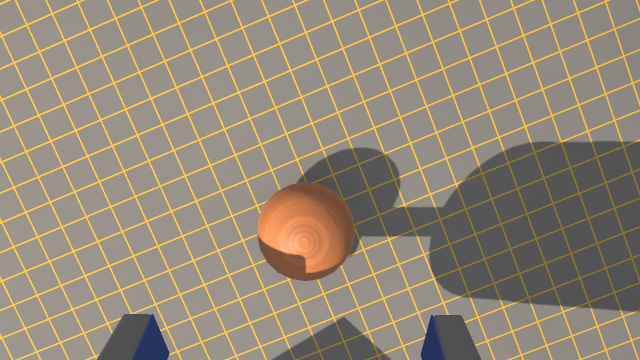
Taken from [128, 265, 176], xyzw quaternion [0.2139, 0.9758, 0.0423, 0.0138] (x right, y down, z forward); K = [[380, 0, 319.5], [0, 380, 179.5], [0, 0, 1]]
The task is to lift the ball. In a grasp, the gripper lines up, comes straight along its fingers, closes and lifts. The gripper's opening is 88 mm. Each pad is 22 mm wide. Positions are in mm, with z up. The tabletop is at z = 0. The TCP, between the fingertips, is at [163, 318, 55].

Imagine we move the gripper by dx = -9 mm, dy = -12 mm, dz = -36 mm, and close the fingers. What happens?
It's held firmly, and lifts cleanly.

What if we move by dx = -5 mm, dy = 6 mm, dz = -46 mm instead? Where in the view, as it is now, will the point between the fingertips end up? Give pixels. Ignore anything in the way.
[316, 292]

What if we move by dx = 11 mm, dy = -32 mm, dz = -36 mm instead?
[244, 236]

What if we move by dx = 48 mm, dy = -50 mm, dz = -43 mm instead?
[155, 231]

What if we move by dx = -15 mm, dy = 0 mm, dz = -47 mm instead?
[330, 270]
